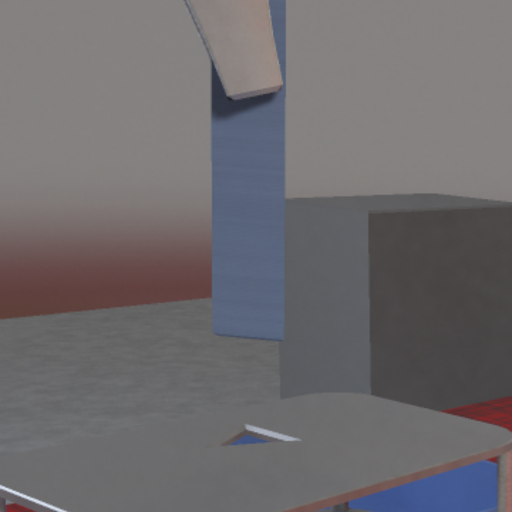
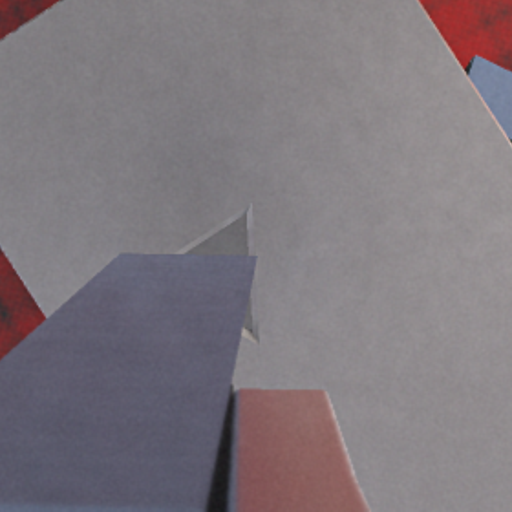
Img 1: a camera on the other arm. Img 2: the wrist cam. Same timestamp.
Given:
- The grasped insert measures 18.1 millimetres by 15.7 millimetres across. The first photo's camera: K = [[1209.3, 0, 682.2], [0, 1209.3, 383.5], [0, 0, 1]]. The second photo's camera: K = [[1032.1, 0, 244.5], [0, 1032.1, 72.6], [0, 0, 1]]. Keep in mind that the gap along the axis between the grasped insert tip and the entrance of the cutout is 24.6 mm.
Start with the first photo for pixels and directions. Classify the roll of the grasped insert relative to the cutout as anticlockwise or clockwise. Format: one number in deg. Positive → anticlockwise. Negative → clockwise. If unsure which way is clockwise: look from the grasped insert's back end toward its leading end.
-34
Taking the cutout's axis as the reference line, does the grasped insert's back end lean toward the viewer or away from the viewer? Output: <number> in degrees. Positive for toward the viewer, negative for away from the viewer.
-1
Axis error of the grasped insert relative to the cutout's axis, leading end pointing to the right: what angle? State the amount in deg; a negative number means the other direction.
-2
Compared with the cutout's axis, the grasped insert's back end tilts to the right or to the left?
Right
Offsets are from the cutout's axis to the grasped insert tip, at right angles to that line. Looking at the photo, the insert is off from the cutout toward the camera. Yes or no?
No
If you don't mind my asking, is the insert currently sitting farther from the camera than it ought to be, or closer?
farther
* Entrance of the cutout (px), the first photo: (250, 436)
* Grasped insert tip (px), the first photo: (258, 336)
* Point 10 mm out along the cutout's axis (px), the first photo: (249, 397)
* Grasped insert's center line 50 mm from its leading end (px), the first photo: (259, 126)
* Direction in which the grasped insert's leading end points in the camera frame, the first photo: [-0.07, 0.98, 0.19]
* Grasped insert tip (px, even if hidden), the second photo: (188, 293)
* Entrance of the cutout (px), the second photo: (214, 276)
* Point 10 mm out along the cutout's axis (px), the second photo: (211, 290)
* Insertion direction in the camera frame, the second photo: [0.02, -0.01, 1.00]
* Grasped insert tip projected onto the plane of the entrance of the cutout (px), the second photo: (200, 258)
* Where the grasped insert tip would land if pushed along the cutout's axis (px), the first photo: (262, 433)
